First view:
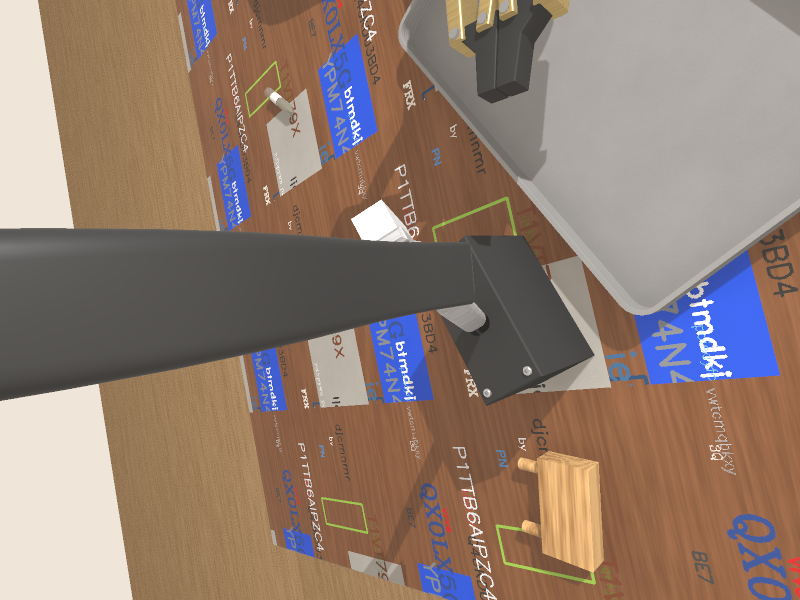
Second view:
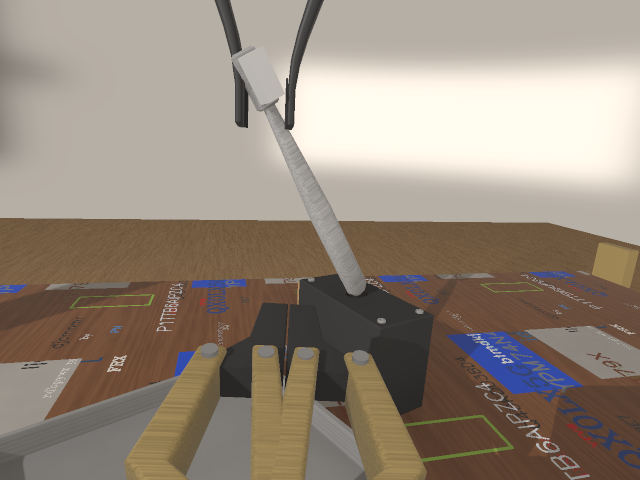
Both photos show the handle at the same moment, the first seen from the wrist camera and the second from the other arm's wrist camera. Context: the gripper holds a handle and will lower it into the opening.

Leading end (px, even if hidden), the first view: (474,321)
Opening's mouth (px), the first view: (478,324)
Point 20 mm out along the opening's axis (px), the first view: (453,329)
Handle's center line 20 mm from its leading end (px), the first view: (467,316)
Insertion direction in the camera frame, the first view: [0.70, -0.09, 0.70]
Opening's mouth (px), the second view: (356,293)
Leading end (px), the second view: (359,291)
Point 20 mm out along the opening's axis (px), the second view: (359,262)
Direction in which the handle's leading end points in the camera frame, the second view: [0.41, 0.79, 0.46]
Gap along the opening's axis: 2.3 mm
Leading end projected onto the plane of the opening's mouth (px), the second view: (358,294)
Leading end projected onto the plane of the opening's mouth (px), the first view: (476,321)

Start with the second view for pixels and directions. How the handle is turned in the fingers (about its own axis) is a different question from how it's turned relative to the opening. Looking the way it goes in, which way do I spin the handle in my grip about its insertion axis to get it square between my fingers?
Clockwise

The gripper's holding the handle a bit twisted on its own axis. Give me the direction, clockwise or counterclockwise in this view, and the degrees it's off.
Counterclockwise, 34°

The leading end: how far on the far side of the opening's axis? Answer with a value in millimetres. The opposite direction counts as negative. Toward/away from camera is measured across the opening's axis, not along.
-1.3

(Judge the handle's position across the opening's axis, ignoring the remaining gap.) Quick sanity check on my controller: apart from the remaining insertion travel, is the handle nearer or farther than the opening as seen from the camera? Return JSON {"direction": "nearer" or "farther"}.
{"direction": "nearer"}

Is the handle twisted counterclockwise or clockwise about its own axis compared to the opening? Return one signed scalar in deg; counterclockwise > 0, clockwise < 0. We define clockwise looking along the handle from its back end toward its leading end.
+2

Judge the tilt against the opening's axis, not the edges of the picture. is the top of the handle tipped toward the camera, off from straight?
yes

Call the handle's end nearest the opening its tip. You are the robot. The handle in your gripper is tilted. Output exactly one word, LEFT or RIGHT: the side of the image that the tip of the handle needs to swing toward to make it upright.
LEFT

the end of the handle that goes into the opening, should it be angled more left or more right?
left

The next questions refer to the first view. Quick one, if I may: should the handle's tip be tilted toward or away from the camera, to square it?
Toward

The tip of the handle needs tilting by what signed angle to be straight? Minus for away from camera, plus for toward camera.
+30°

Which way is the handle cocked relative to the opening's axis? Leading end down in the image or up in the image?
Down

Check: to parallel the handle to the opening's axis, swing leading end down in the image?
No
